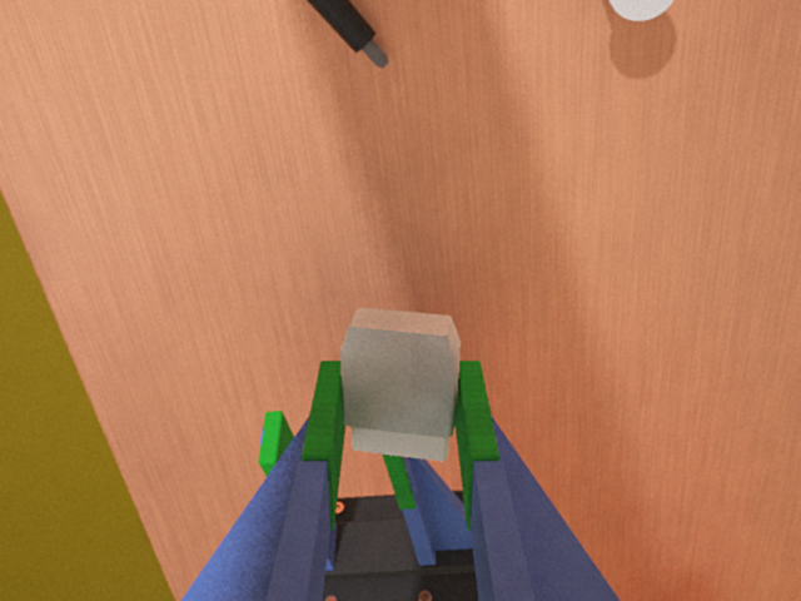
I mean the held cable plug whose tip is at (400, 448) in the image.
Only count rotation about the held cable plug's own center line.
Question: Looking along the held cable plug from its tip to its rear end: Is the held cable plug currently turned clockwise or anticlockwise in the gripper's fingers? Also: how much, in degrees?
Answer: anticlockwise, 10°
